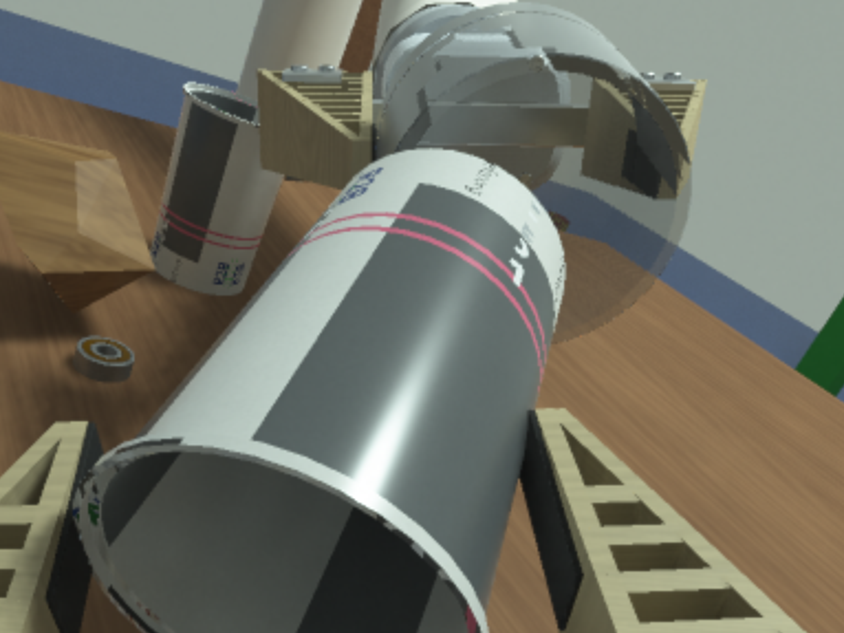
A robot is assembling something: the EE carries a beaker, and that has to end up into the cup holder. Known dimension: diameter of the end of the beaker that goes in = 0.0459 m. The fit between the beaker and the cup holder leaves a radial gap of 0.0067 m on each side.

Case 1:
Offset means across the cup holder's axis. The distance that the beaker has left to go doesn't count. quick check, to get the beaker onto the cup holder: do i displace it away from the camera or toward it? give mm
away from the camera, 8 mm
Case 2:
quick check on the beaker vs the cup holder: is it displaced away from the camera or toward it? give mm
toward the camera, 8 mm
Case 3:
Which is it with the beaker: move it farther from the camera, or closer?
Move it farther from the camera, 8 mm.
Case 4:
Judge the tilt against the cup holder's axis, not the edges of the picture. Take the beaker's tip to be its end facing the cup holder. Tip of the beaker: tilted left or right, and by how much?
Right by 21°
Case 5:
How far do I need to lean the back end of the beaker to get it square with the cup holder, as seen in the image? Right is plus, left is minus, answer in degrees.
21°
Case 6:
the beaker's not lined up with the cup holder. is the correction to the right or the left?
to the right
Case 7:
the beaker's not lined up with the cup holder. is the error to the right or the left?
to the left
